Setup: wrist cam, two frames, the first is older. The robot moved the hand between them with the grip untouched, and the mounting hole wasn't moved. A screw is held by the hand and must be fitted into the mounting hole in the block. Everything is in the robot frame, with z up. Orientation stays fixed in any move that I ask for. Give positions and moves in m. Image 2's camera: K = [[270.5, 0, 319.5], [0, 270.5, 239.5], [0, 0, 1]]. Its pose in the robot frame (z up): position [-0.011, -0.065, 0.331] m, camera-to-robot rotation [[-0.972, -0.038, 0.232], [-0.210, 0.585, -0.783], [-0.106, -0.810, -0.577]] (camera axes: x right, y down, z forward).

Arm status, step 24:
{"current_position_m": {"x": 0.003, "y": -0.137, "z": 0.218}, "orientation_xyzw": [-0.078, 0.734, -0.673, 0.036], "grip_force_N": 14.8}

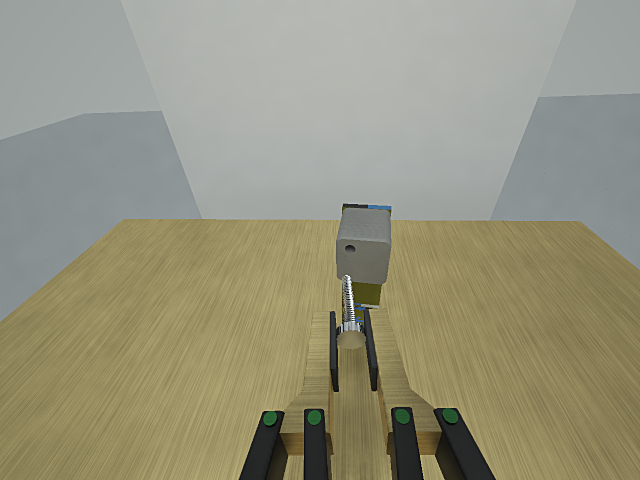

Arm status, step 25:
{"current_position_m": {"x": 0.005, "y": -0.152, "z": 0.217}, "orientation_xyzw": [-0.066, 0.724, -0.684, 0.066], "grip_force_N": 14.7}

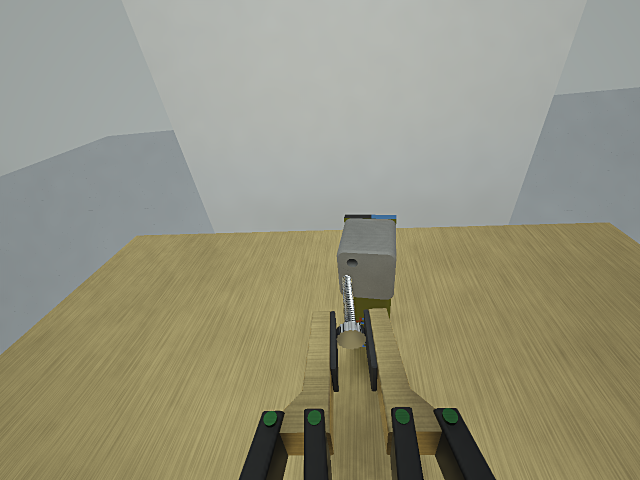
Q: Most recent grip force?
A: 14.7 N

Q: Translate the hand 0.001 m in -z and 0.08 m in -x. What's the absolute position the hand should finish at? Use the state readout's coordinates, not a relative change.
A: {"x": -0.075, "y": -0.152, "z": 0.216}
